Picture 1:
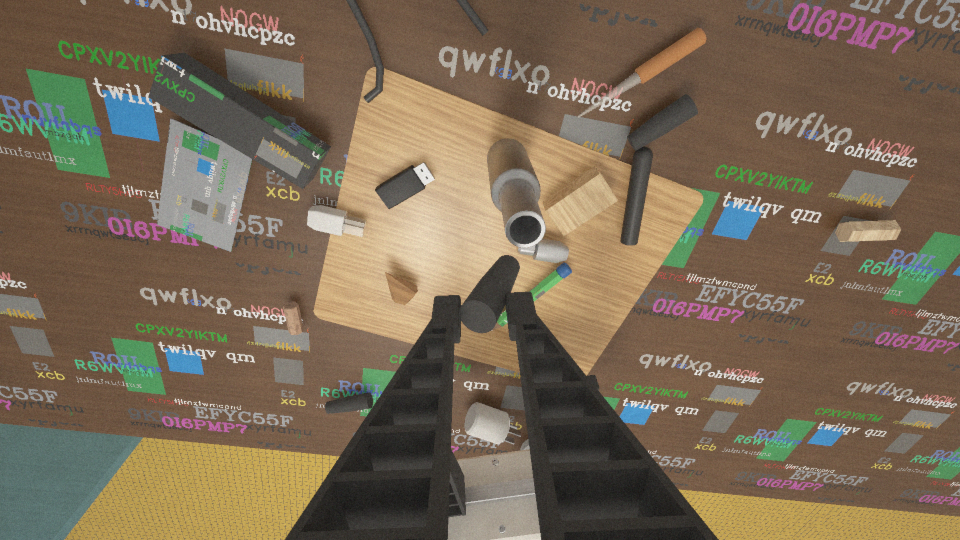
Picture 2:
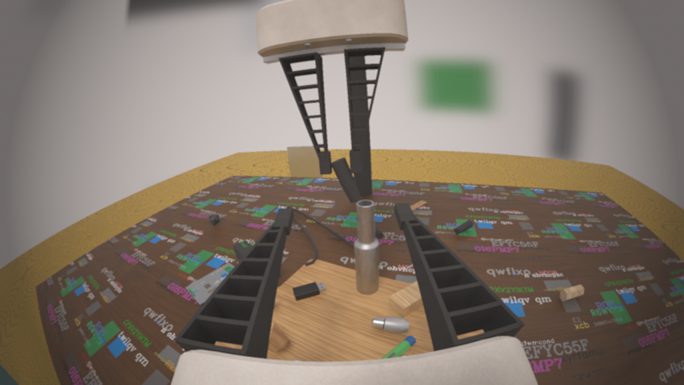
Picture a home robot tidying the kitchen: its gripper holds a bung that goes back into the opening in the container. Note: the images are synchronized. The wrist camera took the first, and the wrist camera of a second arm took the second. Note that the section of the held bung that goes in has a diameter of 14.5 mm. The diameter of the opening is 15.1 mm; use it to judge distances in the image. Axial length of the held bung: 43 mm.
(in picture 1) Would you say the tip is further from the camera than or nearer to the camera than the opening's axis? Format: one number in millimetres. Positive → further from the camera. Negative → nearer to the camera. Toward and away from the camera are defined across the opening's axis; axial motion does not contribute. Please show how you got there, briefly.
Picture 1: tip at (508, 265), opening at (525, 230)
Picture 2: tip at (355, 200), opening at (365, 203)
Let g be the gap along the axis, d the offset away from picture 1's camera, and s the offset to the right in picture 1
s ≈ -11.3 mm
In picture 1 it looks 14.1 mm out along the axis: 0.44 g + 0.9 d + 0.06 s = 14.1
In picture 2 it looks 3.6 mm out along the axis: 0.92 g - 0.39 d + 0.06 s = 3.6
Solving: g = 9.6 mm, d = 11.7 mm
Final answer: 11.7

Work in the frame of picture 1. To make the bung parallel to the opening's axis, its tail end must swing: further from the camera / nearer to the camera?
further

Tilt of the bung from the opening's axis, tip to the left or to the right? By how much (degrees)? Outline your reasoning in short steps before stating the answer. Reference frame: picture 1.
Tip at (508, 265)
30 mm back along its center line: (487, 299)
If it were straight, that would be at (513, 302)
The difference has a component of 24.7 px to the left
At about 2.42 px/mm, that's 24.7 / 2.42 = 10.2 mm
Its tail end leans asin(10.2 / 30) = 20° that way, so its tip points to the right
Final answer: right, 20°
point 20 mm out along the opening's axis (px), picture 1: (530, 249)
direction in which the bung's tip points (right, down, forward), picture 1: [0.33, -0.47, 0.82]
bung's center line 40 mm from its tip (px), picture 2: (339, 163)
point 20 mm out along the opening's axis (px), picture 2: (364, 185)
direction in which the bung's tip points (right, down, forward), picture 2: [0.41, 0.88, 0.26]
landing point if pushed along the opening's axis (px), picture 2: (356, 208)
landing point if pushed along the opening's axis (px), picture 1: (506, 256)
